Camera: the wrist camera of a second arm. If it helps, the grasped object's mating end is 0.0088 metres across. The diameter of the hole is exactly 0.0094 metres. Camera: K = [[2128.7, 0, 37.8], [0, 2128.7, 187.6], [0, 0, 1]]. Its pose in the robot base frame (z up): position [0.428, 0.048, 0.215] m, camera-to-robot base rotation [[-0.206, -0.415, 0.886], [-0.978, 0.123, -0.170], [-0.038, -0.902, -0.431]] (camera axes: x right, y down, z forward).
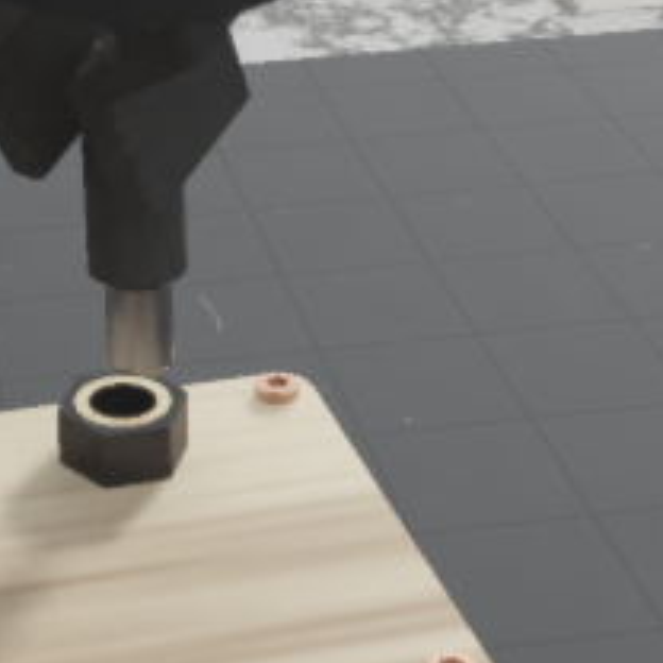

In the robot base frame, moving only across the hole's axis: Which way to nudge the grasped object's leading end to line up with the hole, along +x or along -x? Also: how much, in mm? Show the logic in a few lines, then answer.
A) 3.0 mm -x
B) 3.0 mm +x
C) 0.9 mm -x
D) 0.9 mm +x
Move right ≈ -2.6 mm, along [-0.23, -0.97, 0.00]
Move farther from the camera ≈ 2.5 mm, along [0.97, -0.23, 0.00]
x: -2.6 × -0.23 + 2.5 × 0.97 = 3.0 mm
Answer: B
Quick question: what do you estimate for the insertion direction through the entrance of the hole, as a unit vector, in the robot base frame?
[0.00, 0.00, -1.00]
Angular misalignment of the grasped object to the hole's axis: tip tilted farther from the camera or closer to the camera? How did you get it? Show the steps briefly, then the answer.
If it were straight, the grasped object would be seen about 60° from end-on
It's seen about 65° from end-on
Its tail end leans 65 - 60 = 5° farther from the camera, so its tip points closer to the camera
Answer: closer
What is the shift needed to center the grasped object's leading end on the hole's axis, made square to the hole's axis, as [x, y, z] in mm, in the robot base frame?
[3.0, 1.9, 0.0]
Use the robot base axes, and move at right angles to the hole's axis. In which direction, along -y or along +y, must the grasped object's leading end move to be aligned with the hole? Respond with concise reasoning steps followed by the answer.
Move right ≈ -2.6 mm, along [-0.23, -0.97, 0.00]
Move farther from the camera ≈ 2.5 mm, along [0.97, -0.23, 0.00]
y: -2.6 × -0.97 + 2.5 × -0.23 = 1.9 mm
Answer: +y
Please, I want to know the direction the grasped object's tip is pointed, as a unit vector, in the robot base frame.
[-0.10, 0.01, -1.00]
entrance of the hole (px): x=122, y=401
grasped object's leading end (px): x=141, y=367
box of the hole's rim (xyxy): [87, 383, 157, 419]
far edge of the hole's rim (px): x=122, y=383
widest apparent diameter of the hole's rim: 70 px
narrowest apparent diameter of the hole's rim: 36 px
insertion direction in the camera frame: [0.04, 0.90, 0.43]
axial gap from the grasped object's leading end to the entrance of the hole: 6.6 mm
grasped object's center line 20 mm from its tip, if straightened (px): x=139, y=231
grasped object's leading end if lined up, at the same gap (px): x=121, y=358
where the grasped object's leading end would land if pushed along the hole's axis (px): x=142, y=410
